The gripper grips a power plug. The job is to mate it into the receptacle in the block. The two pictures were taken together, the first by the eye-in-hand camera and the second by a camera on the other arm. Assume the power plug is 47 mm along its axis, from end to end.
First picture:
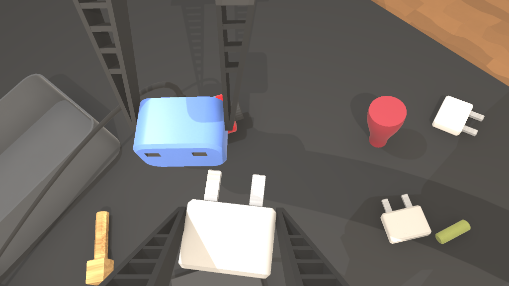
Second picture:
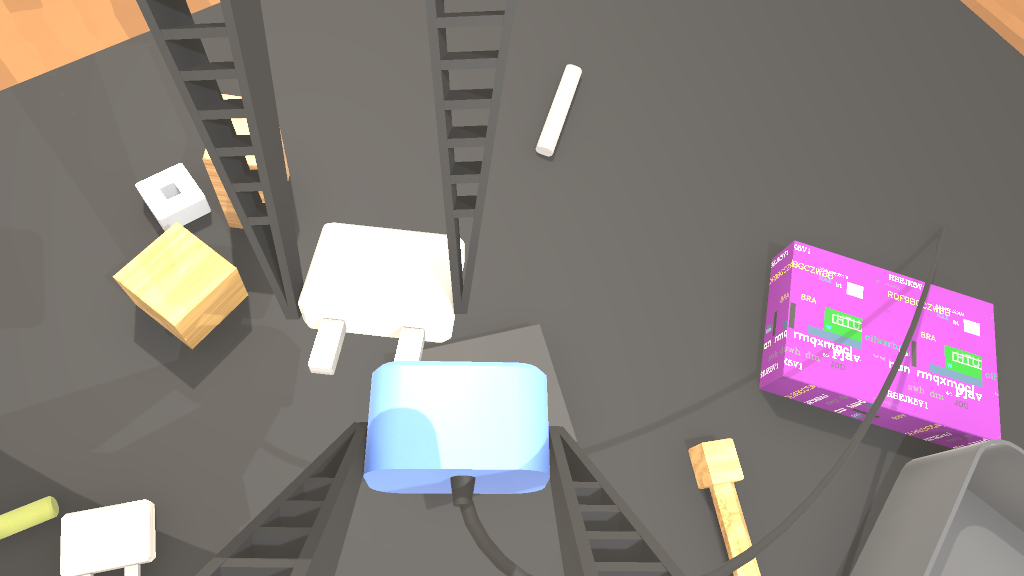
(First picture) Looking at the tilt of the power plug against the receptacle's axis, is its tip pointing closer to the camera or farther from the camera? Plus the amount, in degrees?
10° closer

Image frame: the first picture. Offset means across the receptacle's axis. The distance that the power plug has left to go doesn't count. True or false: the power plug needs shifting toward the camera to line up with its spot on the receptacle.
True

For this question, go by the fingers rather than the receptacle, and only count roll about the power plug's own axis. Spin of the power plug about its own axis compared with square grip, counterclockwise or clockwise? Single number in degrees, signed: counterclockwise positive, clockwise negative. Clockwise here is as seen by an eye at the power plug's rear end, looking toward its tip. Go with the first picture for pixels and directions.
5
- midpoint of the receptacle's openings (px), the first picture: (176, 154)
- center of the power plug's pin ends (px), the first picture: (237, 172)
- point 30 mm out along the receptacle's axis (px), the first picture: (169, 219)
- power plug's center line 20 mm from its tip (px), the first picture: (231, 213)
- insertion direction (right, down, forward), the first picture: [0.01, -0.92, 0.39]
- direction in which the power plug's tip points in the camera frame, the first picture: [0.11, -0.96, 0.24]
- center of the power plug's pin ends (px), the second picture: (361, 375)
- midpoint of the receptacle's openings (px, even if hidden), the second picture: (465, 372)
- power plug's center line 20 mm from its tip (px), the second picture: (377, 312)
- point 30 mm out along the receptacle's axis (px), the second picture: (467, 264)
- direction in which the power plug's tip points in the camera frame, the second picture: [-0.10, 0.81, -0.58]
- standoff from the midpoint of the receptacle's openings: 4 mm
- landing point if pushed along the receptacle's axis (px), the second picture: (360, 391)
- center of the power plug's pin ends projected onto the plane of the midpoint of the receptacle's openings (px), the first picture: (237, 164)

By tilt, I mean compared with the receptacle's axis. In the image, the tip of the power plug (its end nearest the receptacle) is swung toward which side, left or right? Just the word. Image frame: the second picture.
left

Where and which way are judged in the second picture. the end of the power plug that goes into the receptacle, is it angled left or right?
left
